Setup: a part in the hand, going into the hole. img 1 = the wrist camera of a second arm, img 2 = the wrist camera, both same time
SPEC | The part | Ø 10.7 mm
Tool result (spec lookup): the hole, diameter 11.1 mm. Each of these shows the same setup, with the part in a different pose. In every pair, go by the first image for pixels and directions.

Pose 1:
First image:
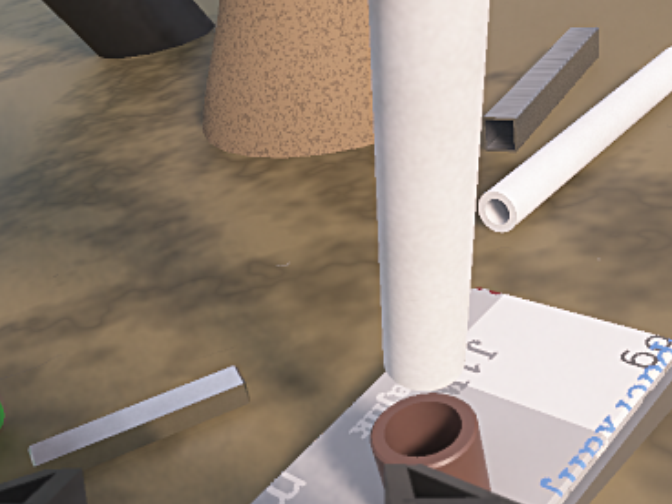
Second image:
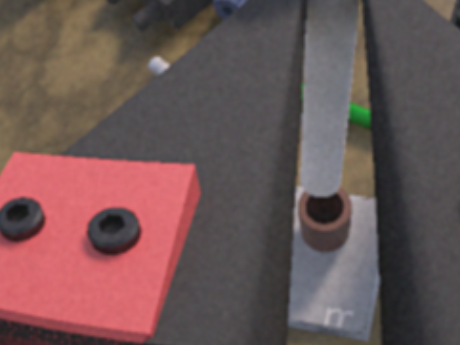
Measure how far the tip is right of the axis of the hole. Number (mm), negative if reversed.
2.4

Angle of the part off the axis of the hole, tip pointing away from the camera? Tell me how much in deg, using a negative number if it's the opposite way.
11

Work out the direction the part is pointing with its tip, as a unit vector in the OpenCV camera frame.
[0.08, 0.61, 0.79]

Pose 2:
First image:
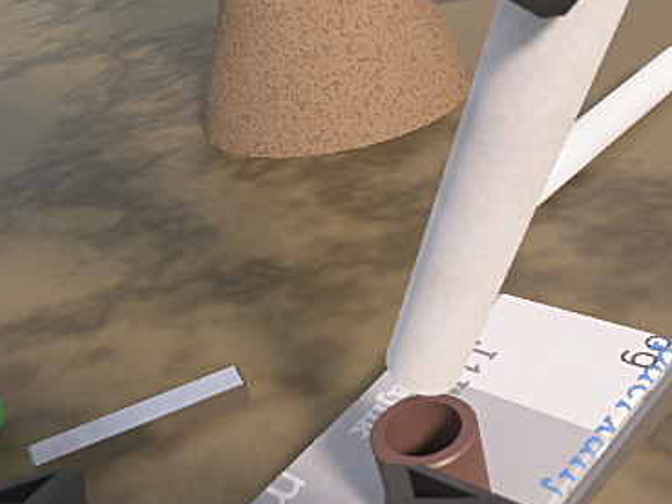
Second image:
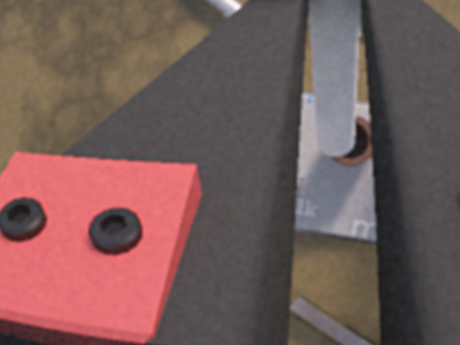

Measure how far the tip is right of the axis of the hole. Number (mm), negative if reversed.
2.3

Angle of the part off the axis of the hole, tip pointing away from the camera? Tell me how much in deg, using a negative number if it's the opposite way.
17

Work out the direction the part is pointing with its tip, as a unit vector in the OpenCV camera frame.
[-0.14, 0.54, 0.83]

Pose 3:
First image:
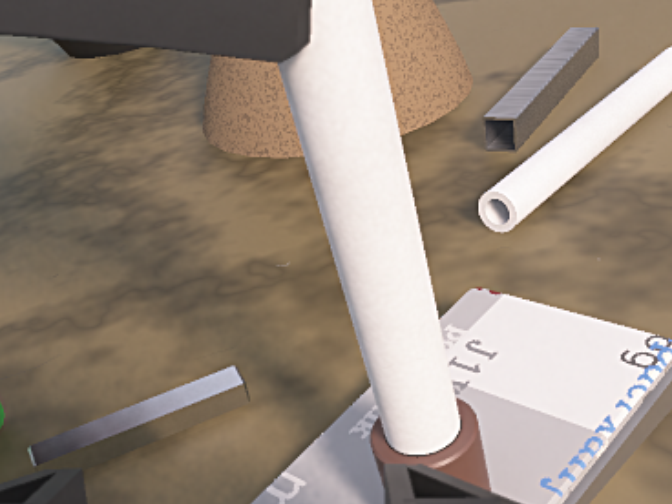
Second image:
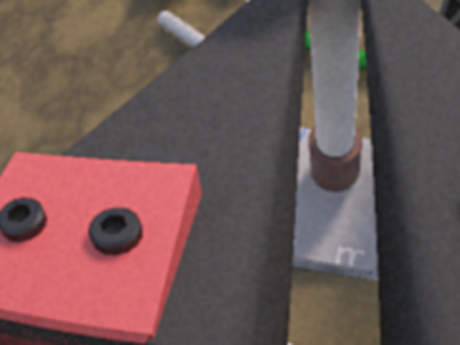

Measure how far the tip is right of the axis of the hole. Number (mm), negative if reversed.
0.0

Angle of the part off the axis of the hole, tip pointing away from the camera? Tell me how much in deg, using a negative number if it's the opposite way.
0

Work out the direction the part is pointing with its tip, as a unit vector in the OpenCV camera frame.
[0.25, 0.72, 0.65]

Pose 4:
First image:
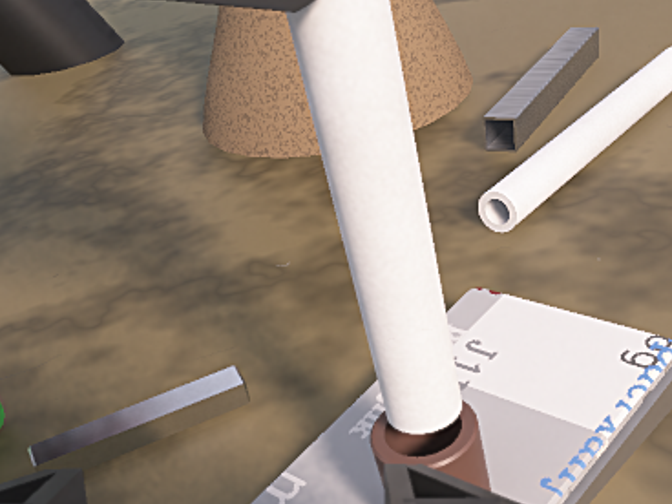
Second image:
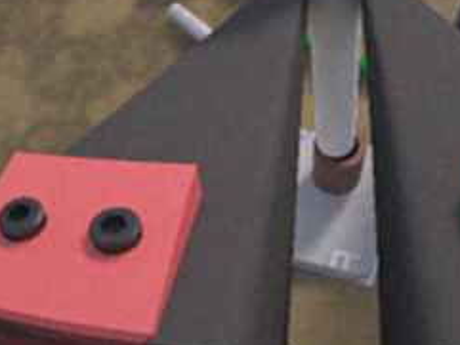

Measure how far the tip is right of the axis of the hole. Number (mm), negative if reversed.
0.8

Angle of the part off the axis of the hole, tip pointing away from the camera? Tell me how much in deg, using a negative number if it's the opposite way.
-3

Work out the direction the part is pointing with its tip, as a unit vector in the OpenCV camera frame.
[0.23, 0.76, 0.61]

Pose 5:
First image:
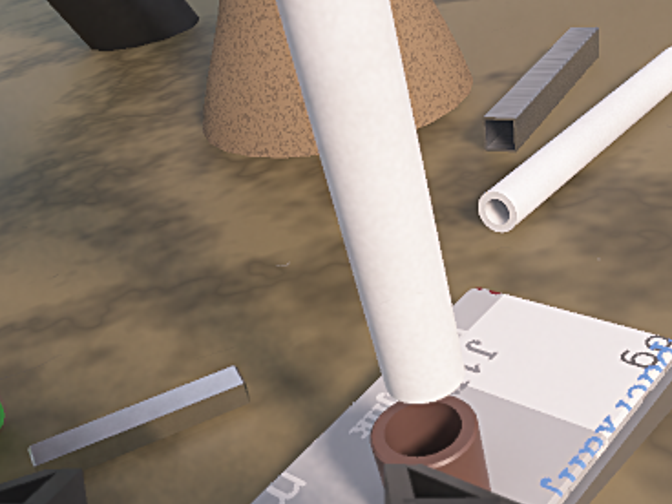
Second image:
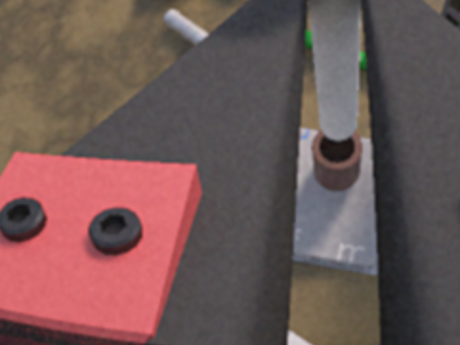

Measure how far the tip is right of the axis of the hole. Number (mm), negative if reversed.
1.9

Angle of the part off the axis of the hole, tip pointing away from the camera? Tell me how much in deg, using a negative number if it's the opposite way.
-1

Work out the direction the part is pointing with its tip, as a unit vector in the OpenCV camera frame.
[0.25, 0.73, 0.63]
